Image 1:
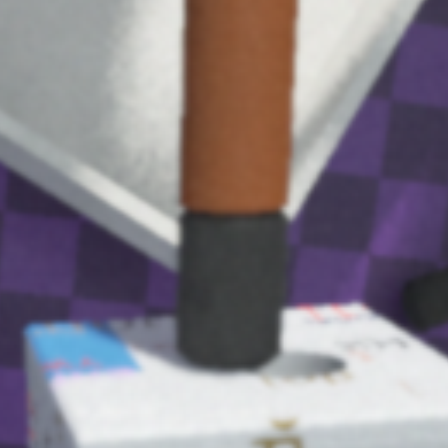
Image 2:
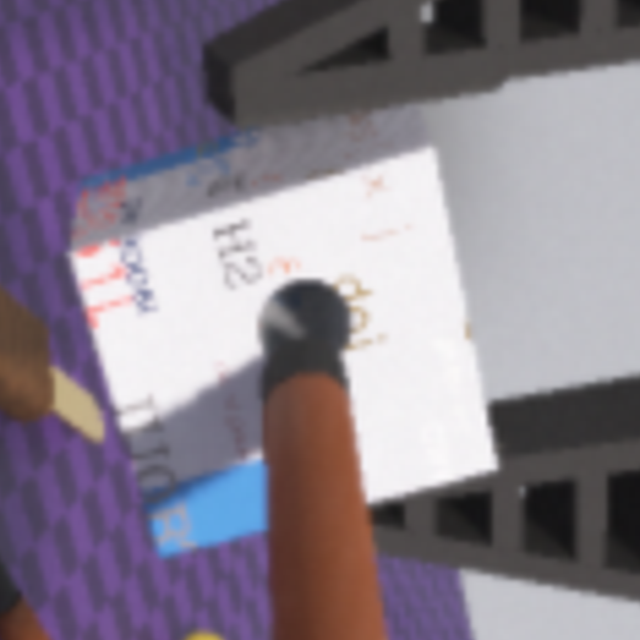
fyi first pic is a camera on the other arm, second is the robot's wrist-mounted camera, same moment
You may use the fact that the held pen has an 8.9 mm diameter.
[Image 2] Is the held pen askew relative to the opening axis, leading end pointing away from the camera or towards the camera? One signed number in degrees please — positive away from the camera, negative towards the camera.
+1
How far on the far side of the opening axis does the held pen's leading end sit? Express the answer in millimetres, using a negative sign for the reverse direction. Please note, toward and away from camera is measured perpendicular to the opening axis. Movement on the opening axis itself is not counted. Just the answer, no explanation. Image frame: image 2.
+5
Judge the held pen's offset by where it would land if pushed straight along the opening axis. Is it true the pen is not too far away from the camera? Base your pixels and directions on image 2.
No
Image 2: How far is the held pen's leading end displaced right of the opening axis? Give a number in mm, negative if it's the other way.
-1
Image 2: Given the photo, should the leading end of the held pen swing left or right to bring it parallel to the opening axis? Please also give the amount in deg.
0 deg
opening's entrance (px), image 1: (289, 364)
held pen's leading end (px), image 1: (228, 361)
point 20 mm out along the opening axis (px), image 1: (297, 111)
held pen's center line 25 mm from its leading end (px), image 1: (239, 41)
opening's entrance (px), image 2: (304, 326)
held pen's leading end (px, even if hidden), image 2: (304, 377)
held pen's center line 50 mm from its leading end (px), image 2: (322, 567)
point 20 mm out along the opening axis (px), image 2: (313, 395)
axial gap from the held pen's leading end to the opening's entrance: 0 mm
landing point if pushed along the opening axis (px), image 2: (304, 376)
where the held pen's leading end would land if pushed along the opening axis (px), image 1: (228, 364)
